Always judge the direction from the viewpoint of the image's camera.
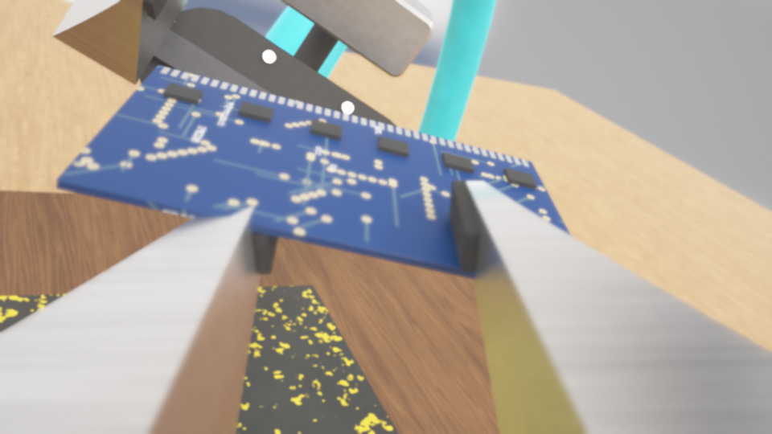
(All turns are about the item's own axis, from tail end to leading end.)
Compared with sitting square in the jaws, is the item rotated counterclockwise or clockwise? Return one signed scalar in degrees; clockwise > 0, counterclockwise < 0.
+16
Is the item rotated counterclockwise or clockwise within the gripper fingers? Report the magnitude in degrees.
clockwise, 16 degrees
